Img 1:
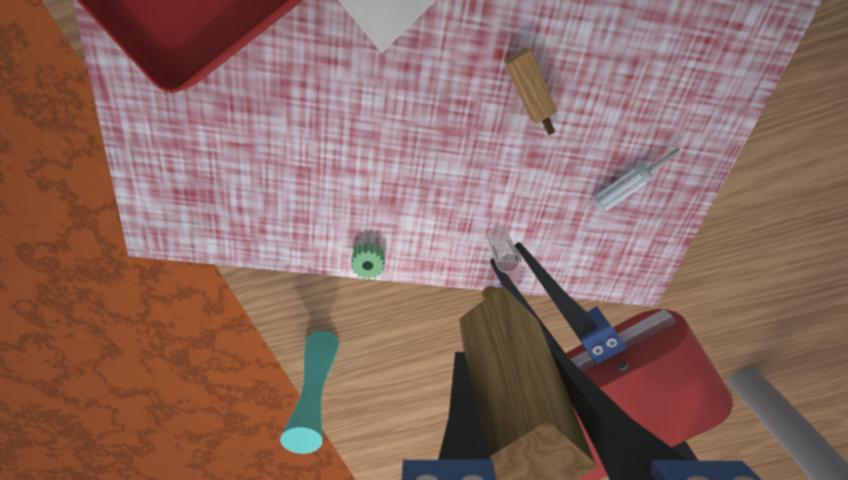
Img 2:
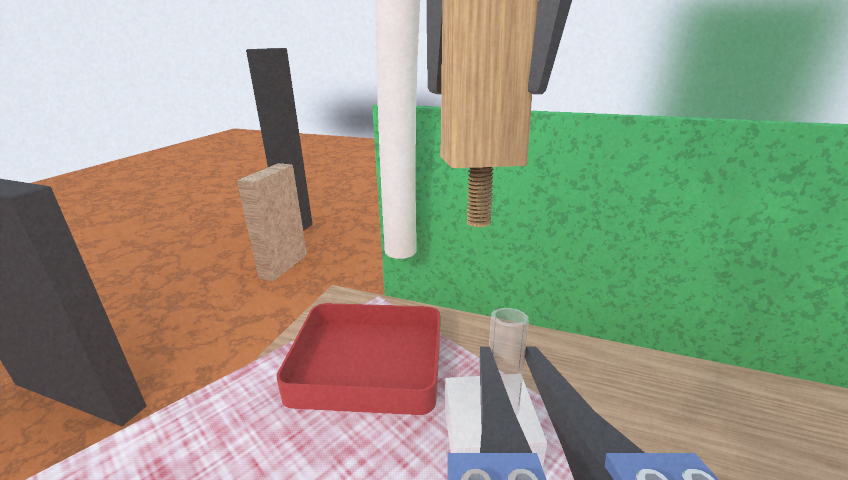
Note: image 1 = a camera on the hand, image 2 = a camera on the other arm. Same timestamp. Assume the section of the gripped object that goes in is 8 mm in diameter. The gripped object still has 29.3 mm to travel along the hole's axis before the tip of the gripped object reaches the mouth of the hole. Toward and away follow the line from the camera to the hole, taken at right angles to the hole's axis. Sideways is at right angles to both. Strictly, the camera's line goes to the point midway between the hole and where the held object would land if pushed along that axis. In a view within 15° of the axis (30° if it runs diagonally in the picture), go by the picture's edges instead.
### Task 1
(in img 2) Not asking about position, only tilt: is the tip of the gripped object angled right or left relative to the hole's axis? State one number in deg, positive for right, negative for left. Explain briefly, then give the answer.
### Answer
Tip at [478, 223]
50 mm back along its center line: [485, 52]
If it were straight, that would be at [488, 53]
The difference has a component of 2.7 px left
At about 3.59 px/mm, that's 2.7 / 3.59 = 0.8 mm
Its rear end leans asin(0.8 / 50) = 1° that way, so its tip points right
=> 1
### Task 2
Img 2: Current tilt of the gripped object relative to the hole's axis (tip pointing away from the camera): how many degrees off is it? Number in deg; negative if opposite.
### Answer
2
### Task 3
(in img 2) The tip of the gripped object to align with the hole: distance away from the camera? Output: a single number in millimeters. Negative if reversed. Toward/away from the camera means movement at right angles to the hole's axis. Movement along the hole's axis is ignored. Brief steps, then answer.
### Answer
Img 2: tip at [478, 223], hole at [509, 315]
Img 1: tip at [490, 293], hole at [509, 262]
Let g be the gap along the axis, d the offset away from img 2's camera, and s the offset to the right in img 2
s ≈ -12.1 mm
In img 2 it looks 28.1 mm out along the axis: 0.88 g + 0.47 d + 0.02 s = 28.1
In img 1 it looks 9.0 mm out along the axis: 0.46 g - 0.89 d = 9.0
Solving: g = 29.5 mm, d = 5.1 mm
=> -5.1
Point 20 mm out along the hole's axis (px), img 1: [517, 281]
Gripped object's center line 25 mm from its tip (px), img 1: [500, 328]
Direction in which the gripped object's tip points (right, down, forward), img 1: [0.00, -0.42, 0.91]
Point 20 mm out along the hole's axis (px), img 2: [514, 259]
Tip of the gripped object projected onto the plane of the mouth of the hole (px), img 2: [474, 305]
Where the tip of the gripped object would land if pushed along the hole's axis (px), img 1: [482, 263]
